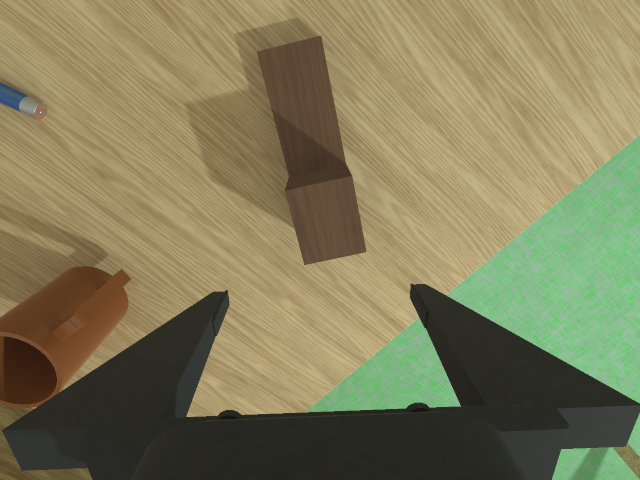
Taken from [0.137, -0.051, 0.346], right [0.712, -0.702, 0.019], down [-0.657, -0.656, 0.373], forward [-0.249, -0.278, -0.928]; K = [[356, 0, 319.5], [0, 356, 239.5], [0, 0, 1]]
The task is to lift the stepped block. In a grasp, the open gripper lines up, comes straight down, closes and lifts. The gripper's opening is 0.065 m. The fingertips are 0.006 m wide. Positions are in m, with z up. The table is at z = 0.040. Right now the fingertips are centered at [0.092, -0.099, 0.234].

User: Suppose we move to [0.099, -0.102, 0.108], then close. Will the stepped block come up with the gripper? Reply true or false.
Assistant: false

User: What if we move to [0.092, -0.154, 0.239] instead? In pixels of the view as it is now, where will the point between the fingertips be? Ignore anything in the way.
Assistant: [419, 386]

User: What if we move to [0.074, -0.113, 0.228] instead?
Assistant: [311, 335]
